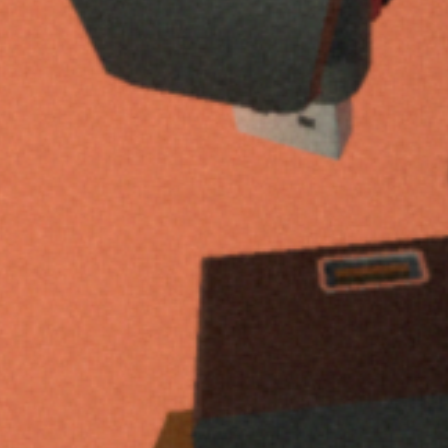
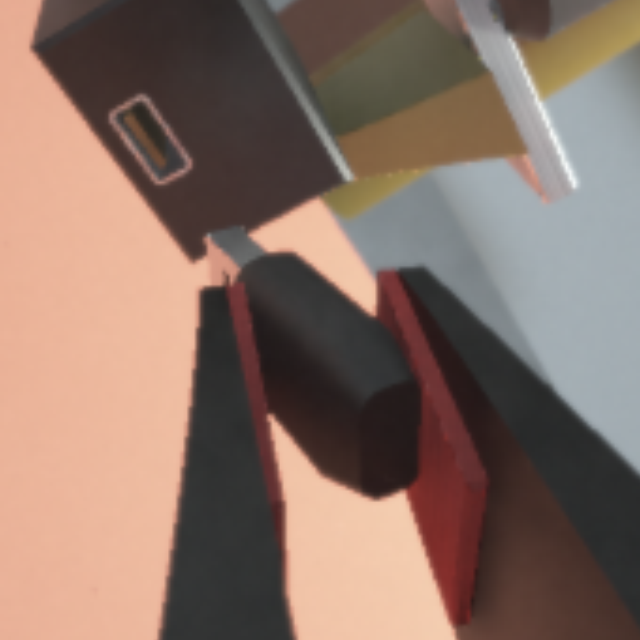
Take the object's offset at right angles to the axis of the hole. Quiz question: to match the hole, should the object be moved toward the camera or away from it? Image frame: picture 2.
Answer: Toward it
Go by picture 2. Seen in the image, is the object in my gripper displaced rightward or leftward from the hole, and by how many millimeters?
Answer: Rightward, 8 mm
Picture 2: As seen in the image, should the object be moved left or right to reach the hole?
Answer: Left
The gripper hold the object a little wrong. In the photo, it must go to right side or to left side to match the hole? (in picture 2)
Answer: Left side
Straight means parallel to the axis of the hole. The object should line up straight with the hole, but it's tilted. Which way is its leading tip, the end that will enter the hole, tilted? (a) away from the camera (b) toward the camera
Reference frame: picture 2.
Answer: a
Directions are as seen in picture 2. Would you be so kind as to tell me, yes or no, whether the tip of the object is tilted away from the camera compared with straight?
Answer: Yes
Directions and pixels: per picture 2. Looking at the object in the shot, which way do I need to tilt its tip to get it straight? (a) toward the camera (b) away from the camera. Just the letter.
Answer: a
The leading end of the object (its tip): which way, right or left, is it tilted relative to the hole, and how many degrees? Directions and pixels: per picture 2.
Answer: Left, 19°
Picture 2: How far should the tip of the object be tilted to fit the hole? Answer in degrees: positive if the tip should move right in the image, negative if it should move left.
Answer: +19°
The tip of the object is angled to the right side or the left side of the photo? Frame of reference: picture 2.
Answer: It is angled to the left side.
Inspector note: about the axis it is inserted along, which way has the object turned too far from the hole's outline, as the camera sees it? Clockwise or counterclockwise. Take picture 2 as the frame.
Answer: clockwise
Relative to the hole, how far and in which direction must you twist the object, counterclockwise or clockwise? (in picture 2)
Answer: Twist it 27° counterclockwise.
